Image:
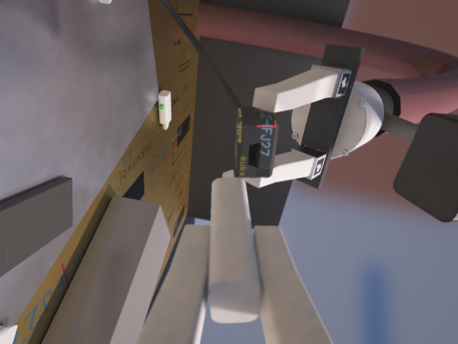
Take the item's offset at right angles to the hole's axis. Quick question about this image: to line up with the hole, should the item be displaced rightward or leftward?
It should be displaced rightward.

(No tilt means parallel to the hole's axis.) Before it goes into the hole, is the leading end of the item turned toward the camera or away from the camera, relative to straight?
toward

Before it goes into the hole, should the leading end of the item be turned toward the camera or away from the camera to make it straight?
away

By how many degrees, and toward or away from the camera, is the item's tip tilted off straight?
2.2 degrees, toward the camera.

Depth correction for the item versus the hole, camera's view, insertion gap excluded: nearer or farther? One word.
nearer

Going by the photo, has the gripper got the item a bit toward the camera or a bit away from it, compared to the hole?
A bit away from the camera, 7.1 mm.

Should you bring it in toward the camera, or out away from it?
In toward the camera
